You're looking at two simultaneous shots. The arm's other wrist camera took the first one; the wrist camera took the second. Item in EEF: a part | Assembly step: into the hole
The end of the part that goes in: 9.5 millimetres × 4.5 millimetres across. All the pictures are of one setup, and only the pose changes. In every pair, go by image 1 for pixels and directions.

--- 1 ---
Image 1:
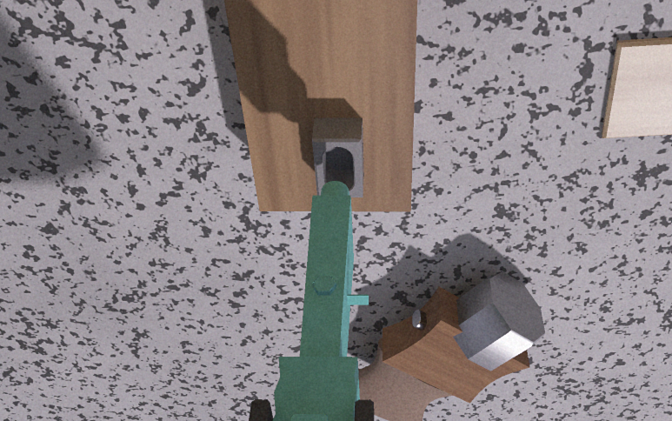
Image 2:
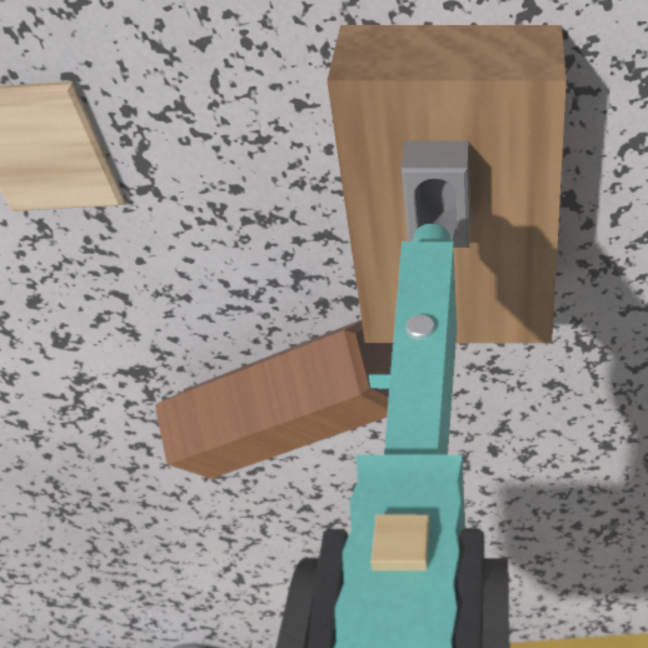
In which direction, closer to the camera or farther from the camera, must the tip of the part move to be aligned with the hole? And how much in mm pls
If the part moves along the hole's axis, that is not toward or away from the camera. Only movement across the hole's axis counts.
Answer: 0.0 mm
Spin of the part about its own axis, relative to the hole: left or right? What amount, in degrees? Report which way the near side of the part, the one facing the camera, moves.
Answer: 0.0°
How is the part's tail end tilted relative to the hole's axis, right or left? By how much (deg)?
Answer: 0.0°
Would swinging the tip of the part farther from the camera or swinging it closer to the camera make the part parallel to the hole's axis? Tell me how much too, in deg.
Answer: 0.0°
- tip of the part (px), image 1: (336, 201)

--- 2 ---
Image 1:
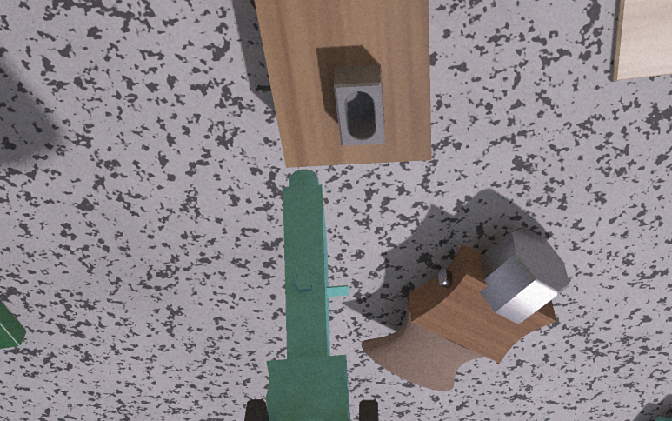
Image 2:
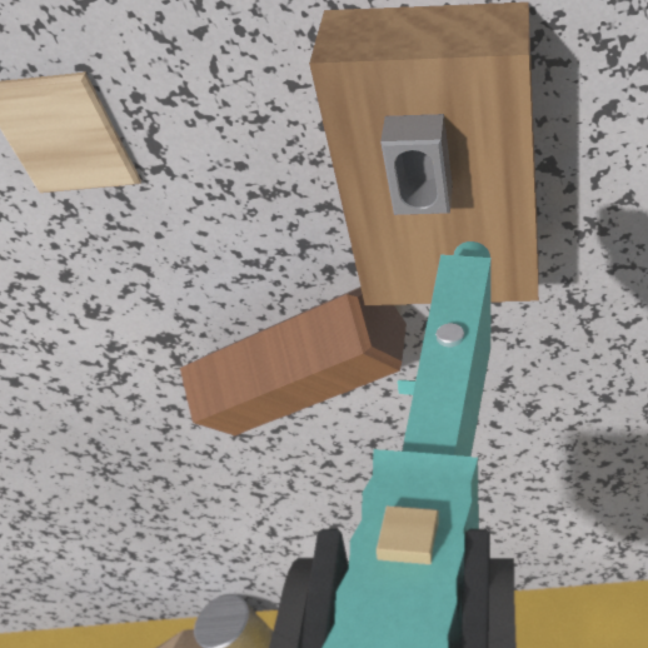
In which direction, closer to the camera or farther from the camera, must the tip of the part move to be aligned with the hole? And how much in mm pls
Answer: 2.0 mm closer
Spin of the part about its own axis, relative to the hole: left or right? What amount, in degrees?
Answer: 3.2° right
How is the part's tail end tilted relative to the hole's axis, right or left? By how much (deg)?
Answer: 5.1° right
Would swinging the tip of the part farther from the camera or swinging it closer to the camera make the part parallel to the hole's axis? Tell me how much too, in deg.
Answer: 5.3° farther
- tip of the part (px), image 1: (305, 189)

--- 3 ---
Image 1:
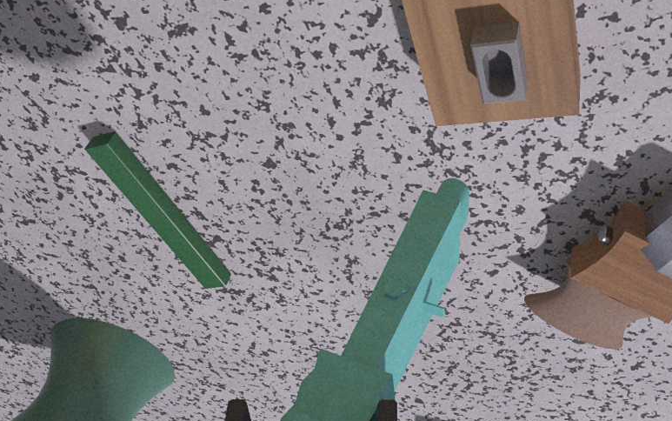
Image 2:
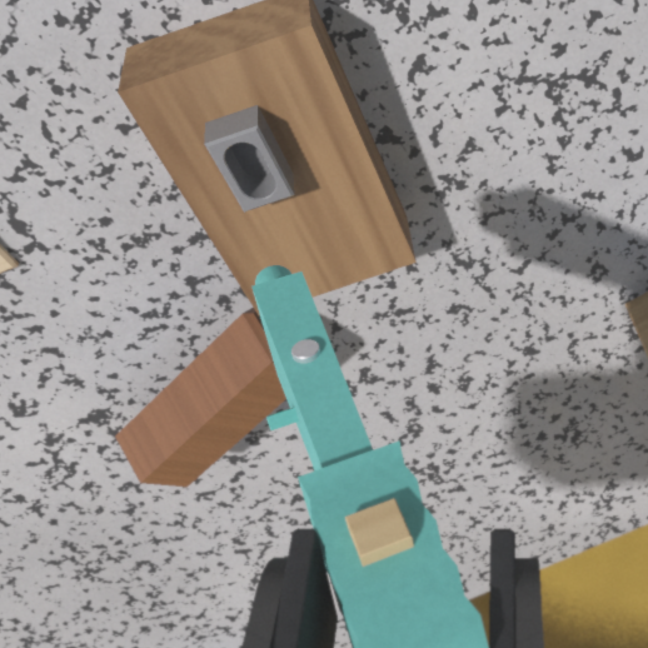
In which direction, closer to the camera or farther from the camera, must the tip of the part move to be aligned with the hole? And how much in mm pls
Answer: 2.3 mm closer
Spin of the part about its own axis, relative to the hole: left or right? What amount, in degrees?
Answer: 12.2° right
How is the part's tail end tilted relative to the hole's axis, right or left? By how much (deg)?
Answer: 11.9° left
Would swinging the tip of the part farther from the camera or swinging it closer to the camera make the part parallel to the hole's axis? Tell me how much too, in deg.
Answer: 3.5° farther
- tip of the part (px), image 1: (455, 199)
